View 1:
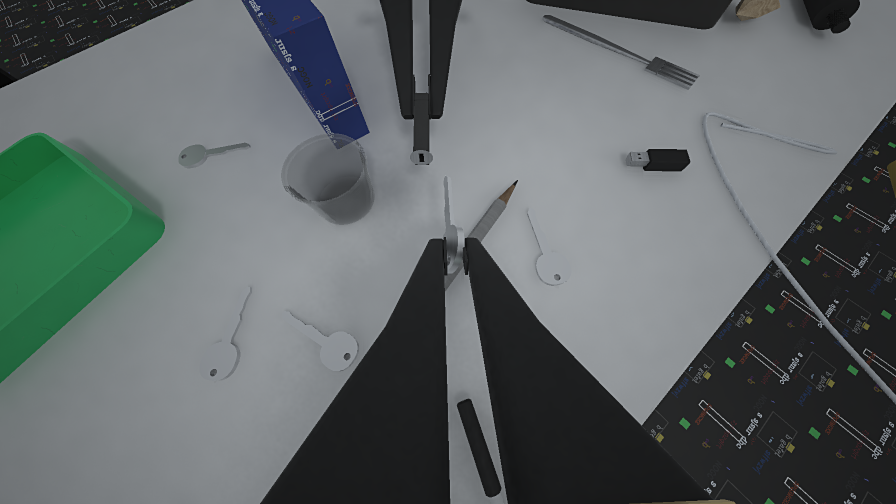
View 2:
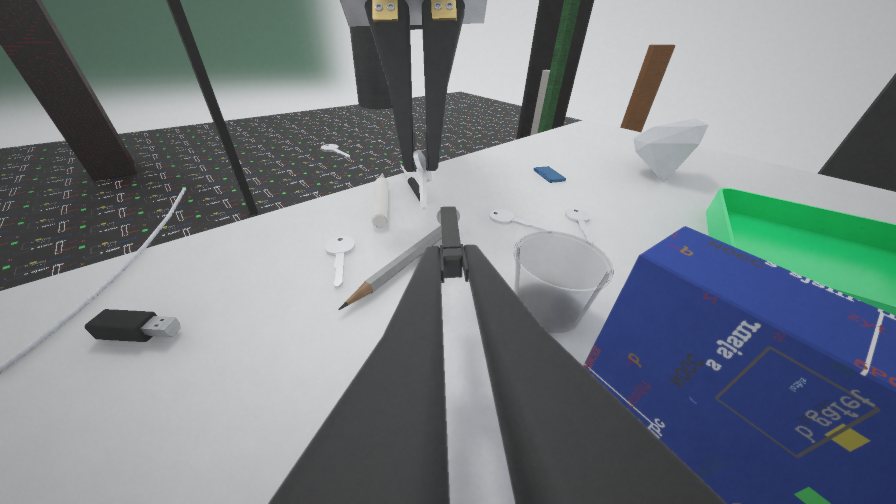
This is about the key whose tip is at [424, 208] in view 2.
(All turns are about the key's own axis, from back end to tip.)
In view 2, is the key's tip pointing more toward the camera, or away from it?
Toward
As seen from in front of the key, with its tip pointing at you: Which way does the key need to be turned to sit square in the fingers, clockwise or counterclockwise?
Clockwise
